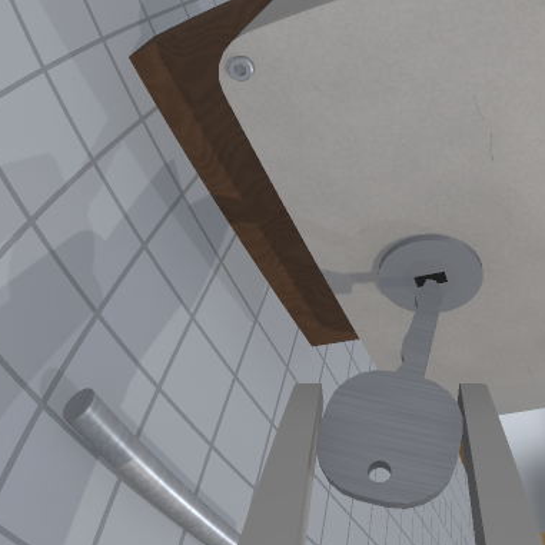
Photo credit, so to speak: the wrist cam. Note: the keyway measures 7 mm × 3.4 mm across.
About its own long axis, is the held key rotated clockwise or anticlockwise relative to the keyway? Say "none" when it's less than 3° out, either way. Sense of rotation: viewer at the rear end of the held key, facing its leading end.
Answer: clockwise
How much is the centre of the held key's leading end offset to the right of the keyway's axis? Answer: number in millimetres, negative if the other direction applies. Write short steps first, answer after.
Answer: Leading end at x=430, y=283, keyway at x=430, y=279
Gap along the axis ≈ 1.4 mm
Pushed straight in, it lands at x=430, y=279
Its miss has a component of 0.1 px to the left
Scale that way ≈ 4.49 px/mm
Offset = 0.1 / 4.49 = 0.0 mm
=> 0.0
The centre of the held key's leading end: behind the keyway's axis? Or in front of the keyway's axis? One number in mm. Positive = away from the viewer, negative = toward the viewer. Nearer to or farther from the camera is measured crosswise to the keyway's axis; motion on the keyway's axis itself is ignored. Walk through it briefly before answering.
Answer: Leading end at x=430, y=283, keyway at x=430, y=279
Gap along the axis ≈ 1.4 mm
Pushed straight in, it lands at x=430, y=279
Its miss has a component of 0.2 px toward the viewer
Scale that way ≈ 3.13 px/mm
Offset = 0.2 / 3.13 = 0.1 mm
=> -0.1
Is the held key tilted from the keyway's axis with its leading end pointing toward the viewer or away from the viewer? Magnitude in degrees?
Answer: toward, 2°
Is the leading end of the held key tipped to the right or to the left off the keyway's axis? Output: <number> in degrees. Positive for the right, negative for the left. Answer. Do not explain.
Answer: 12
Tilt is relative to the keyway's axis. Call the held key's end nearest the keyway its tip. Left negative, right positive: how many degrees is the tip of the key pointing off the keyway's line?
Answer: 12°
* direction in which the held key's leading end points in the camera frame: [0.24, -0.74, 0.63]
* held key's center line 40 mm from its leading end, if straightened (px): x=433, y=452
